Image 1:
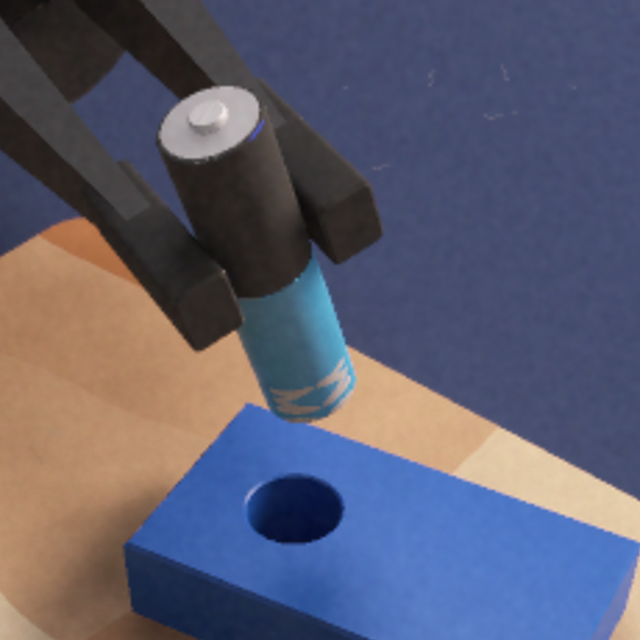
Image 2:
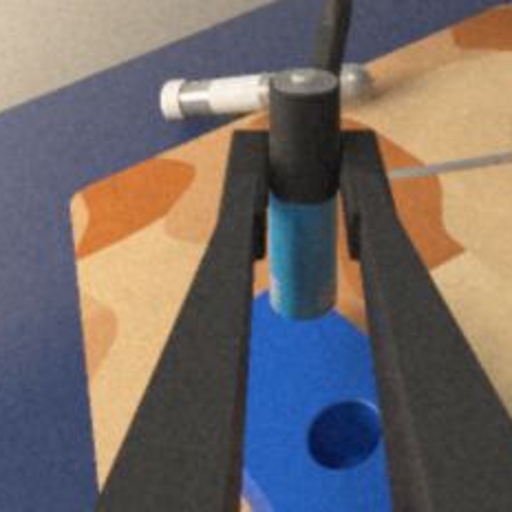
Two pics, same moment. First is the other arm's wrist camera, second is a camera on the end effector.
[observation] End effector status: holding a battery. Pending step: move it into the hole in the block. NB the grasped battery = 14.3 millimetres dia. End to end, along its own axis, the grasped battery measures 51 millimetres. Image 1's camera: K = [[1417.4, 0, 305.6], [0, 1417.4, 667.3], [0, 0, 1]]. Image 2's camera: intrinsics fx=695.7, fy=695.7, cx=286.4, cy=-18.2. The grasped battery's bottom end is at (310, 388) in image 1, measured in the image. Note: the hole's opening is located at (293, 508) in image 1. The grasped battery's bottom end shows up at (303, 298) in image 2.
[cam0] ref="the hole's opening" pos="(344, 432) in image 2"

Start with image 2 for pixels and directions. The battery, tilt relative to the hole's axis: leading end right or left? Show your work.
Leading end at (303, 298)
50 mm back along its center line: (305, 80)
If it were straight, that would be at (231, 90)
The difference has a component of 72.4 px right
At about 5.1 px/mm, that's 72.4 / 5.1 = 14.2 mm
Its top leans asin(14.2 / 50) = 16° that way, so its leading end points left
Final answer: left
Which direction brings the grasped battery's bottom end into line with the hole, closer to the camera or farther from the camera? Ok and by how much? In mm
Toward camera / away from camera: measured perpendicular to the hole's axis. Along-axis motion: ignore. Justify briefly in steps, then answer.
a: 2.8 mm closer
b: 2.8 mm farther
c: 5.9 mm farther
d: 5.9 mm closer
Image 2: leading end at (303, 298), hole at (344, 432)
Image 1: leading end at (310, 388), hole at (293, 508)
Let g be the gap along the axis, d the offset away from image 2's camera, and s the offset to the right in image 2
s ≈ 1.1 mm
In image 2 it looks 25.1 mm out along the axis: 0.69 g + 0.72 d = 25.1
In image 1 it looks 18.2 mm out along the axis: 0.72 g - 0.53 d - 0.45 s = 18.2
Solving: g = 30.3 mm, d = 5.9 mm
Final answer: d
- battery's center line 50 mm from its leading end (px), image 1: (209, 121)
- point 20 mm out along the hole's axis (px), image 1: (292, 418)
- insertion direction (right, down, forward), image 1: [0.00, 0.63, 0.77]
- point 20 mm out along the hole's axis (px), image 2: (318, 358)
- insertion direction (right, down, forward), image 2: [0.29, 0.93, 0.24]
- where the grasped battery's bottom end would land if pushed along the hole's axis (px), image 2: (342, 409)
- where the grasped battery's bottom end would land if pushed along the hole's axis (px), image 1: (310, 528)
